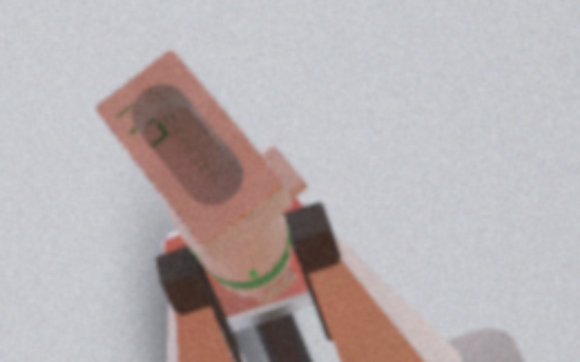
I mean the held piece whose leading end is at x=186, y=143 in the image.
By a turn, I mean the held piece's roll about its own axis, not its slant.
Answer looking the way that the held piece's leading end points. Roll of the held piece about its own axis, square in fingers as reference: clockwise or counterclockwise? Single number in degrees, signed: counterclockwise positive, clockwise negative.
-20
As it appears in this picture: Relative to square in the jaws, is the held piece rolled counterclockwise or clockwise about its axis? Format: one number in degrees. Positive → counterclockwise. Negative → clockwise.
20
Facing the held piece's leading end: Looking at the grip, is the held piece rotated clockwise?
No
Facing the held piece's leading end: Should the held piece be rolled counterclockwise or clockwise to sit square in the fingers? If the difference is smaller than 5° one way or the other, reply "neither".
Clockwise
